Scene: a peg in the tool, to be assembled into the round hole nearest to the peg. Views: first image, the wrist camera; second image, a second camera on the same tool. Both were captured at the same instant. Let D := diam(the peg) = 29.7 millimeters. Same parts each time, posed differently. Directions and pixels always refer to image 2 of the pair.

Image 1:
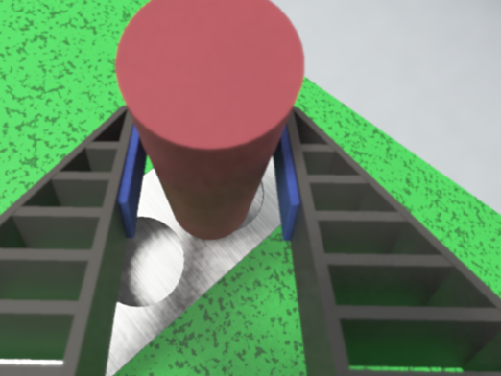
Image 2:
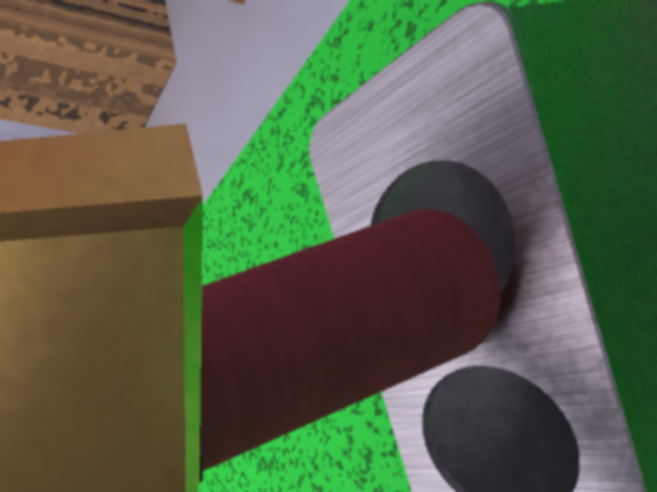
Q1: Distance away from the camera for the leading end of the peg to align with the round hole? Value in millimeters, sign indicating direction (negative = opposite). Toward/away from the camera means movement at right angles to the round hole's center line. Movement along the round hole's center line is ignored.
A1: 0.0

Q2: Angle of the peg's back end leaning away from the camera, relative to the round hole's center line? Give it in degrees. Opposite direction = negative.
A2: 5

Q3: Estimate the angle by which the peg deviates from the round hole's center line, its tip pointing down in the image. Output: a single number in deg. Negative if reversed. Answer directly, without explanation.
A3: -3

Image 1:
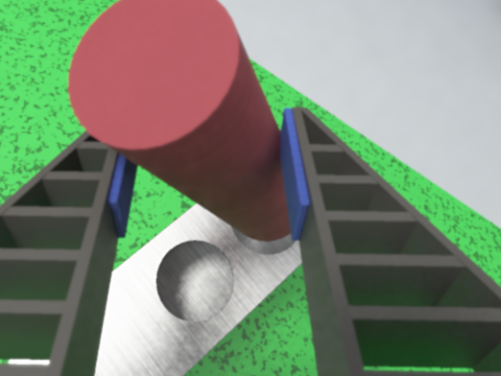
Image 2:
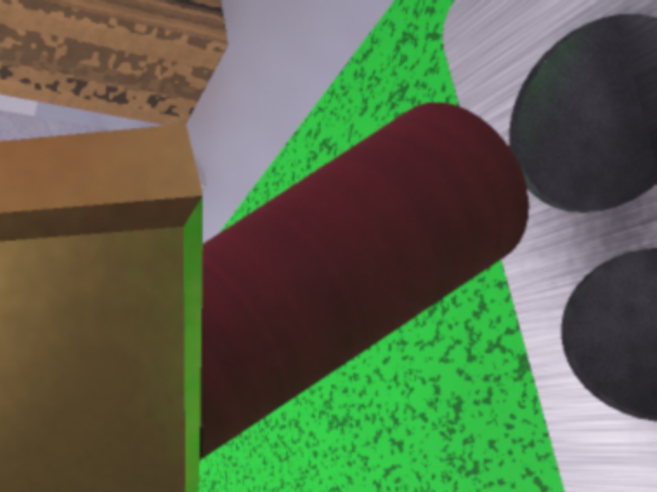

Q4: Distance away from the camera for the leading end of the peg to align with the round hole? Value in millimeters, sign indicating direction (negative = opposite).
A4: -2.3

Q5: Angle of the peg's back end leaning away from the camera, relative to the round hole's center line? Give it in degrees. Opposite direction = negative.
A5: 9

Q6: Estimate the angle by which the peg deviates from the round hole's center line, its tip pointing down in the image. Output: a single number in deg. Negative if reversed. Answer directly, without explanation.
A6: -19

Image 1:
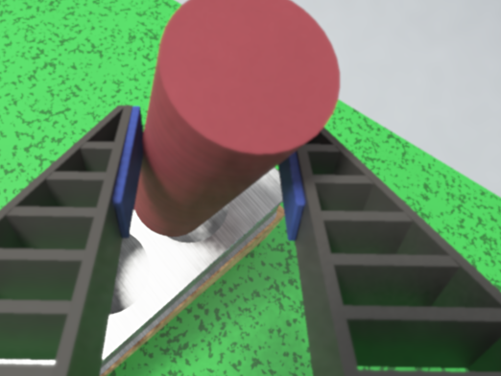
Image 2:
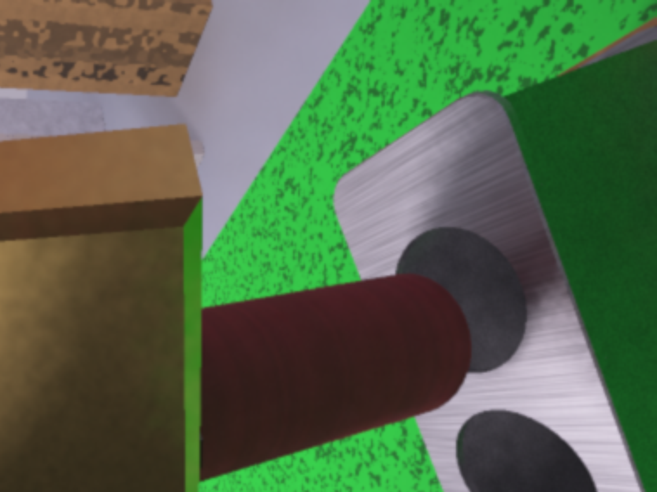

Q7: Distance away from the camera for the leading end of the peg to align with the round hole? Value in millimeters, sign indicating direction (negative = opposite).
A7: -3.4

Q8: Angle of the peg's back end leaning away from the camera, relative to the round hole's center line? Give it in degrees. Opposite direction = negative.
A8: -11

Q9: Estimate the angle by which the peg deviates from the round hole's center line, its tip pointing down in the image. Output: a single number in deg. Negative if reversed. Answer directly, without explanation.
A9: 9

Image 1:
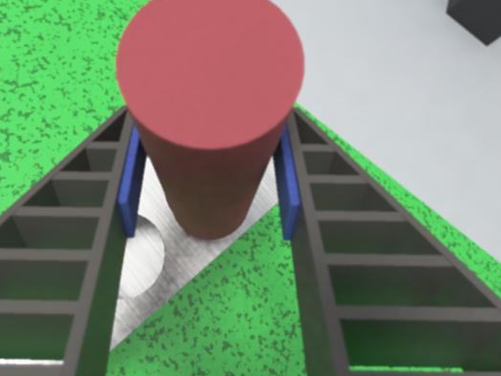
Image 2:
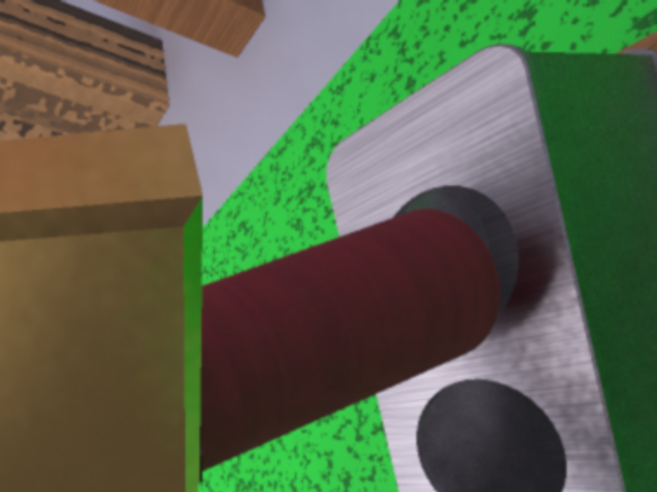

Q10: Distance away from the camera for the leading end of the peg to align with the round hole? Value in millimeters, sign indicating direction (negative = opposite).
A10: 5.9

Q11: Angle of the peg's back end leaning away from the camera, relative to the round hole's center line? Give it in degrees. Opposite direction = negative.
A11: 7

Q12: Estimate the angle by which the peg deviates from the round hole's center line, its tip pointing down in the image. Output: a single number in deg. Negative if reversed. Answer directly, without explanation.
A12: -9
